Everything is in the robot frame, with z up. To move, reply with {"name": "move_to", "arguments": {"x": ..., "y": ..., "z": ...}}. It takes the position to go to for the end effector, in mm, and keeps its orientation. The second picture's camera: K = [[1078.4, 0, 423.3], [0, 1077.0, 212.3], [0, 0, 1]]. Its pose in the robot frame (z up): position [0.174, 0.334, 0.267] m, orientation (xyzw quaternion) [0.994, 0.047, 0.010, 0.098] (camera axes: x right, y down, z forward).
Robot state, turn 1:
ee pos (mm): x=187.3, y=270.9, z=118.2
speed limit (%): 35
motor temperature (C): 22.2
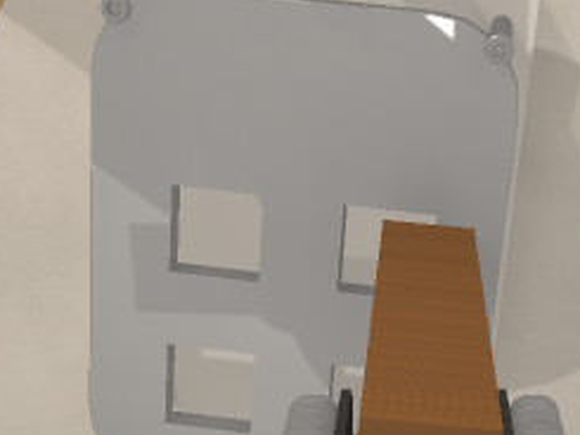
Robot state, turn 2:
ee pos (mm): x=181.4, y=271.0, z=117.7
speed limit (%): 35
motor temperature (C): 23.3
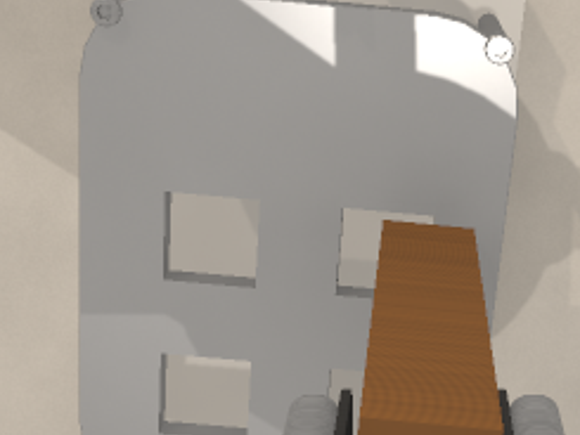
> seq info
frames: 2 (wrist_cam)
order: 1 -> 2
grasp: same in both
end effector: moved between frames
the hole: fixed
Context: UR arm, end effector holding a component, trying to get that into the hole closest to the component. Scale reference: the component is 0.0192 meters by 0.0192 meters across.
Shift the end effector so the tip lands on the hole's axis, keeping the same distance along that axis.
{"name": "move_to", "arguments": {"x": 173.0, "y": 272.5, "z": 117.9}}
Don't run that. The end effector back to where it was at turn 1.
{"name": "move_to", "arguments": {"x": 187.3, "y": 270.9, "z": 118.2}}
